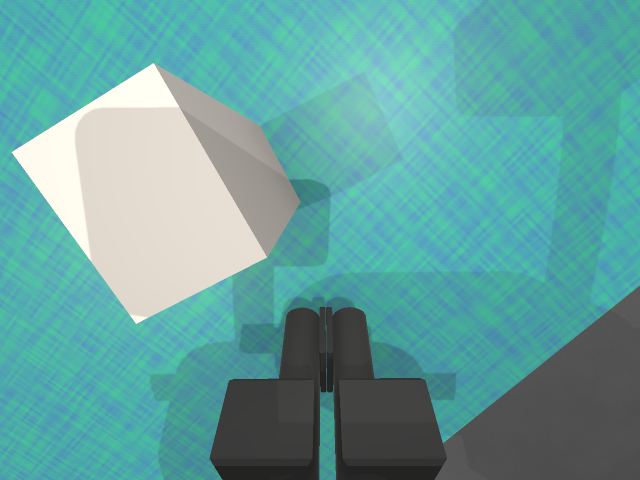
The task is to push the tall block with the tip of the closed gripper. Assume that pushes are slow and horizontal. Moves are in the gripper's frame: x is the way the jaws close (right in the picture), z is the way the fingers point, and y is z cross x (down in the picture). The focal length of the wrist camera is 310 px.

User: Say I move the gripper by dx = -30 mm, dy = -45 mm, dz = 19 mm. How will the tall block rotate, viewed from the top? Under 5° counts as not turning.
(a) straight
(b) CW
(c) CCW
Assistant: b

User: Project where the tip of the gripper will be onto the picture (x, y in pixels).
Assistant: [232, 195]

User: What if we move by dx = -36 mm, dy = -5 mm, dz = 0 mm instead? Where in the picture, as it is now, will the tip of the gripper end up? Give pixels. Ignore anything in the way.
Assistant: [224, 320]
